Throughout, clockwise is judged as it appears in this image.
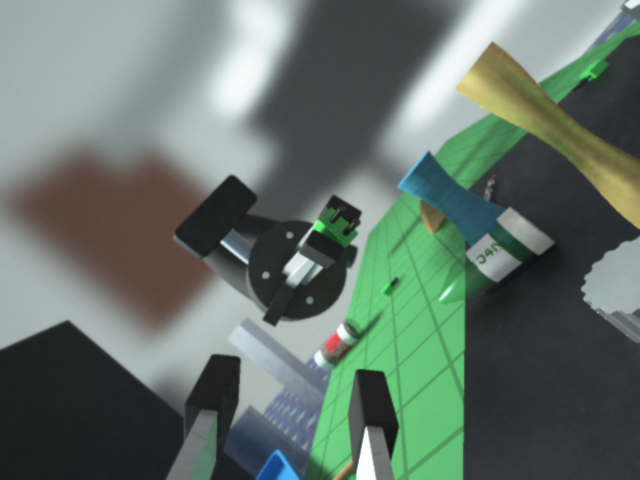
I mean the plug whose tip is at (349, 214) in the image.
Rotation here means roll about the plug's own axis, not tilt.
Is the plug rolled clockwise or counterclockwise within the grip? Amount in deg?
14° clockwise
